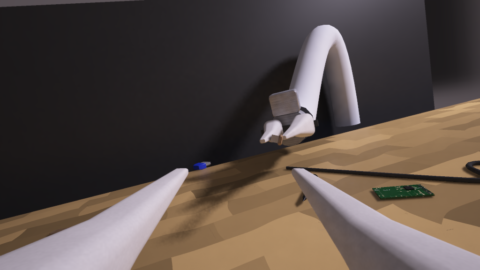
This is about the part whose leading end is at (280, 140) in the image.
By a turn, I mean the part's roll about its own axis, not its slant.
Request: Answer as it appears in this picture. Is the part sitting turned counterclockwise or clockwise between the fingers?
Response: clockwise
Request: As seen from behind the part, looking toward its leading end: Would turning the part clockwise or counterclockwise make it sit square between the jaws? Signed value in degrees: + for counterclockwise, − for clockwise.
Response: -21
